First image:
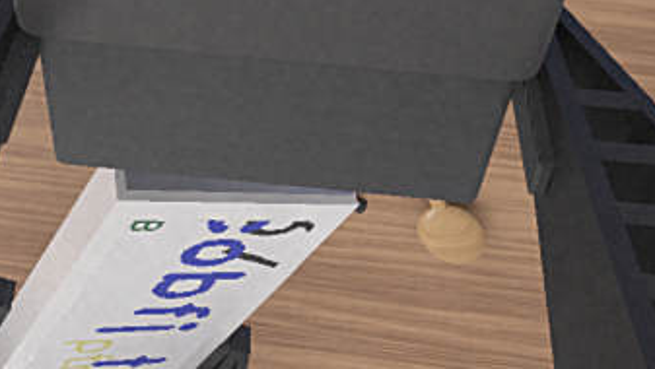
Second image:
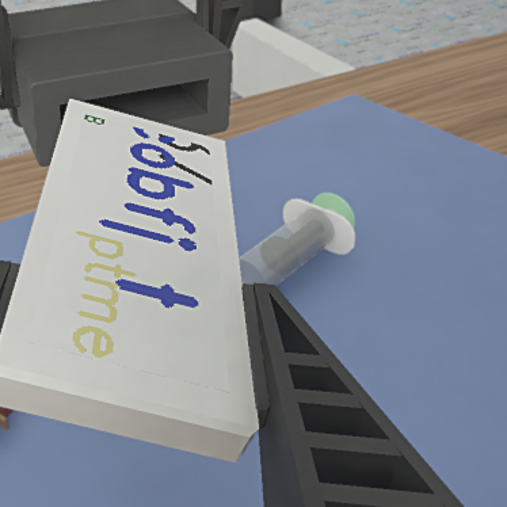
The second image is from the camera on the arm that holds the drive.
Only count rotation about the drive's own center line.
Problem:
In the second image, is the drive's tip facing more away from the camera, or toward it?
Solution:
Away
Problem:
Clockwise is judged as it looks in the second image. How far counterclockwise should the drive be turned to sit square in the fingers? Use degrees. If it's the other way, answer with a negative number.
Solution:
12
